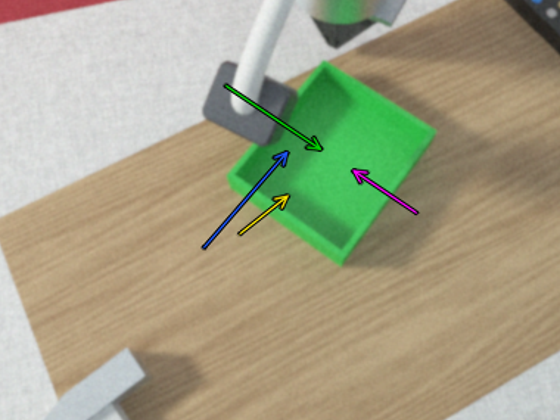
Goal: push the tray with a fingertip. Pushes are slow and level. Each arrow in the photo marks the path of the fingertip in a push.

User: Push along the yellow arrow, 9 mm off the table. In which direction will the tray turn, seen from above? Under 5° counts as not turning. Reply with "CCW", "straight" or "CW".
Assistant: straight
